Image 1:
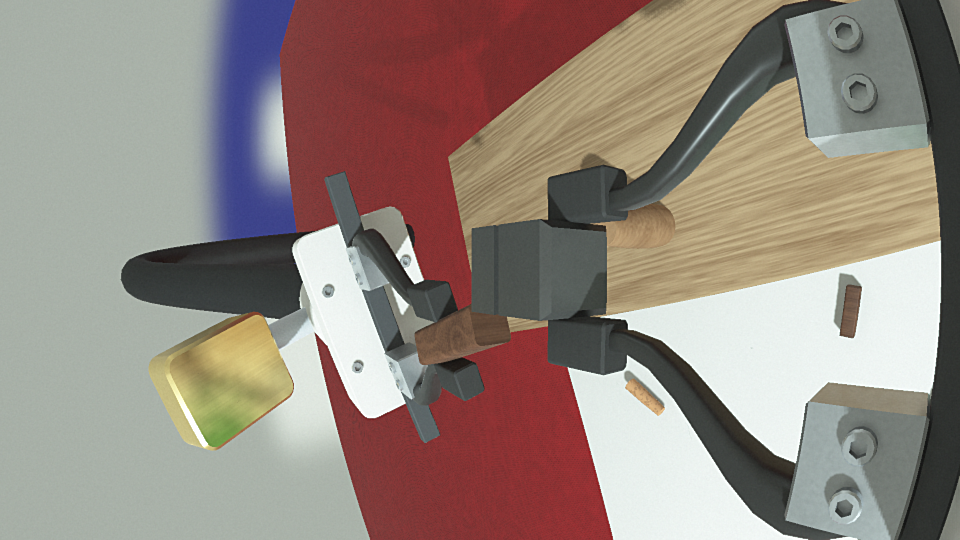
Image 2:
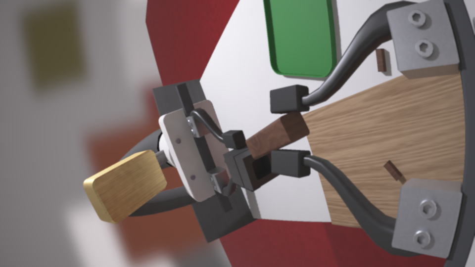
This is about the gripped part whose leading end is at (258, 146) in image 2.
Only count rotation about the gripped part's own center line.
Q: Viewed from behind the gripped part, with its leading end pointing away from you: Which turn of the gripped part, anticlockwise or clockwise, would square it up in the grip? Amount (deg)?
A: 19° clockwise
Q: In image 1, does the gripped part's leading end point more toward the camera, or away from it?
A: toward
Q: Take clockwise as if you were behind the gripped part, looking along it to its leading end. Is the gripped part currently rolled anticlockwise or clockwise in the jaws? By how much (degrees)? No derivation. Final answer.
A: 19° anticlockwise
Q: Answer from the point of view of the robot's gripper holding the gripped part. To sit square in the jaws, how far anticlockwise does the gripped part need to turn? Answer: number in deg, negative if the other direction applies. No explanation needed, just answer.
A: -19
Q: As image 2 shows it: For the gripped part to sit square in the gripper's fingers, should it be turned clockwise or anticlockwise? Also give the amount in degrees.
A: 19° clockwise
